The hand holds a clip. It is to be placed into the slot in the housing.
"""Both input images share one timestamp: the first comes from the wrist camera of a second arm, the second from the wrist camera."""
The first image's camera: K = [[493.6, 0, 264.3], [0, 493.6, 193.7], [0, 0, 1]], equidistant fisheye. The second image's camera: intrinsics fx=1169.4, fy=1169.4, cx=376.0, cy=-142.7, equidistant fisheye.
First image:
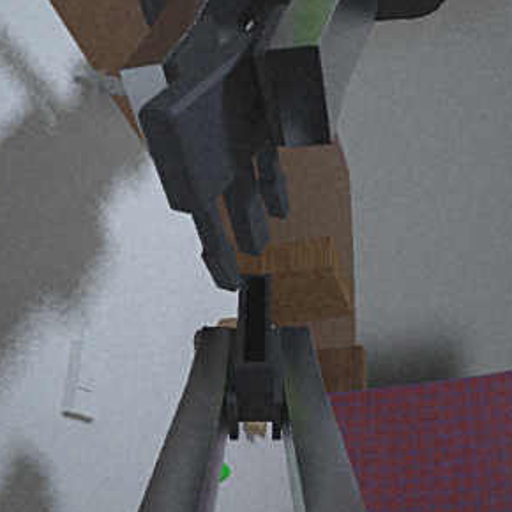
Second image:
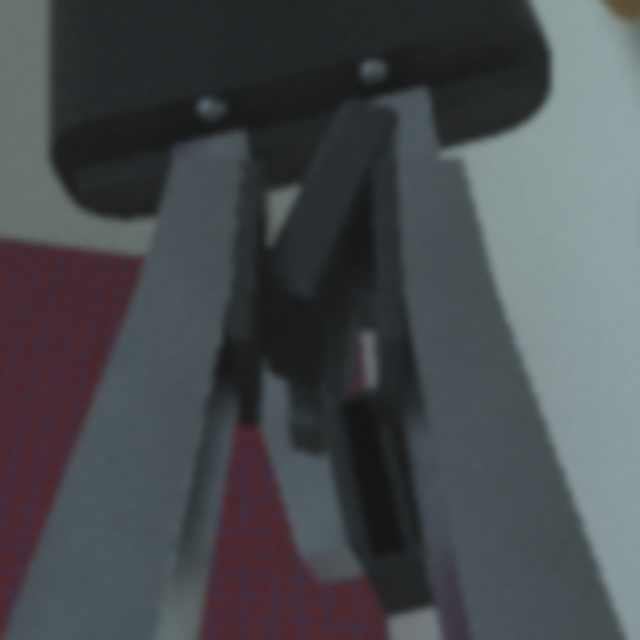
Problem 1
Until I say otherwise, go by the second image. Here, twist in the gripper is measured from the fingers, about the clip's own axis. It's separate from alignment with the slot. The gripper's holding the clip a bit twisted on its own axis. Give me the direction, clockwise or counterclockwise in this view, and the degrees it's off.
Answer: Clockwise, 18°
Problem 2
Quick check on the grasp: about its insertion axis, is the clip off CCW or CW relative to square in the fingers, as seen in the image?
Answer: CW
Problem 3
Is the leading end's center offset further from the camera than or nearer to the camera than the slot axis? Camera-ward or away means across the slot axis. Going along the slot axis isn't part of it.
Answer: further
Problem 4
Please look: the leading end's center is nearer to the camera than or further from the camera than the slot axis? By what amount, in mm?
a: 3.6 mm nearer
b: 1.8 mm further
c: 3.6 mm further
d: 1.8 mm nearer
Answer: c
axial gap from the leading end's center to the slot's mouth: 25.1 mm
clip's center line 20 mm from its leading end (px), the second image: (334, 295)
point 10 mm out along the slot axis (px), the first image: (254, 287)
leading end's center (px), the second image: (336, 382)
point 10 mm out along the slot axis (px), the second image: (361, 448)
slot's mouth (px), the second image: (371, 474)
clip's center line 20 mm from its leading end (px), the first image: (235, 168)
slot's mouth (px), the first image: (254, 316)
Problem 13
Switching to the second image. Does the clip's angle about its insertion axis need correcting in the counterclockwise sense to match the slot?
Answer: Yes.
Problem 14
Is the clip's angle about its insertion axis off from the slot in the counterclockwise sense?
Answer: No.
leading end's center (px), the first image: (255, 247)
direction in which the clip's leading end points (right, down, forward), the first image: [0.18, 0.79, 0.59]
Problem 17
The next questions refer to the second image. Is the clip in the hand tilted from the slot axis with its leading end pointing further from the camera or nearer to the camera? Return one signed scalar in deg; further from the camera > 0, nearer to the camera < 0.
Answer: -2
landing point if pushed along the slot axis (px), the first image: (256, 326)
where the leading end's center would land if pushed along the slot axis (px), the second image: (364, 456)
